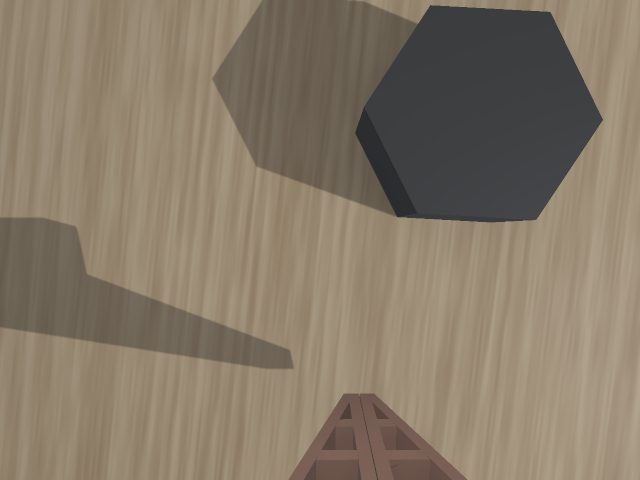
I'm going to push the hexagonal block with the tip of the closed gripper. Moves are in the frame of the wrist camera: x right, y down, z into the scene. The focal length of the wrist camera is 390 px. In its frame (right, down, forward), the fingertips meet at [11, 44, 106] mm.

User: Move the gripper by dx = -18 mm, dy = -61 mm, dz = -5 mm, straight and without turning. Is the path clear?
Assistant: Yes.
